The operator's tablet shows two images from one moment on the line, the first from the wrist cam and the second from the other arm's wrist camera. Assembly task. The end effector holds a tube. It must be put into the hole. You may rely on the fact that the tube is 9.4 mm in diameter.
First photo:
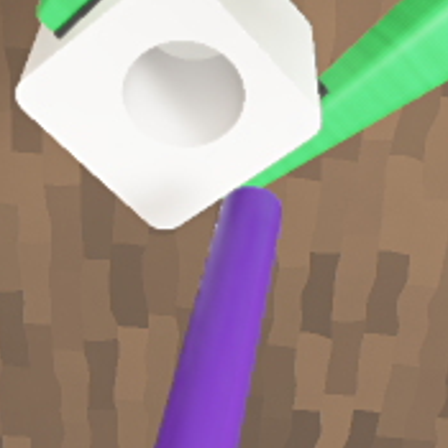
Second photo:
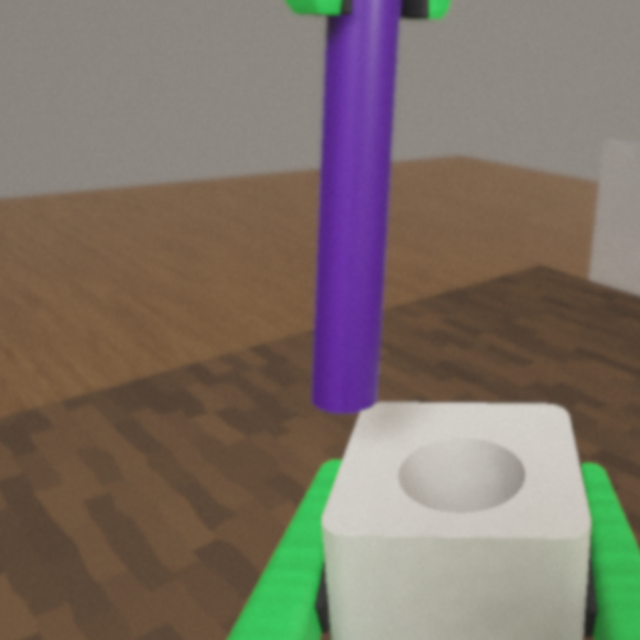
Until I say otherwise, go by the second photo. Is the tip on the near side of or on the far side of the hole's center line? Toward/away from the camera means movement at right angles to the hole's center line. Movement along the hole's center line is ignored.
far side
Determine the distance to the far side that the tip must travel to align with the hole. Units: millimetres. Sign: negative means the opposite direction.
-2.8
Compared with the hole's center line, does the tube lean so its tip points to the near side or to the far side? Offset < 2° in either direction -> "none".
near side
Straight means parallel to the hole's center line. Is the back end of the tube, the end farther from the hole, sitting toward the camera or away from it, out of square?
Away from it
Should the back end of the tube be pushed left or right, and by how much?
Left, 6°
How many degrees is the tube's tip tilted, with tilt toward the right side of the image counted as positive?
-6°
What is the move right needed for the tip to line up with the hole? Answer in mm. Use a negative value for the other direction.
16.9
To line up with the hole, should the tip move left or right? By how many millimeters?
right, 16.9 mm
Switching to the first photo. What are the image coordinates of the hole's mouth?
(183, 95)
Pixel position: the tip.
(251, 210)
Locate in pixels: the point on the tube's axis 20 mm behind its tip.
(231, 295)
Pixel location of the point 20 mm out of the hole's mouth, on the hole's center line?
(175, 167)
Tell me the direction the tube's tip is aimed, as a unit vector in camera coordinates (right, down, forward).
[0.17, -0.58, 0.79]
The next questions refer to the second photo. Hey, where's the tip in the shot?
(344, 399)
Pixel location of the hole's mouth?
(461, 472)
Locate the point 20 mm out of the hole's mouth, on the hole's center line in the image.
(461, 350)
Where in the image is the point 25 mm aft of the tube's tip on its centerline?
(352, 230)
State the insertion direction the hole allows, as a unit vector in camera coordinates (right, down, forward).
[0.00, 0.95, 0.32]
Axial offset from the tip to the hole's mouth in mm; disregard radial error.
11.8 mm
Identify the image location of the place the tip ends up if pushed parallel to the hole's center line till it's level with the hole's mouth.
(349, 469)
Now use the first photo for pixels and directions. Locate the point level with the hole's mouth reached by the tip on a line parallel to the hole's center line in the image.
(251, 168)
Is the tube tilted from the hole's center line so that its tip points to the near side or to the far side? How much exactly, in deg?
near side, 1°
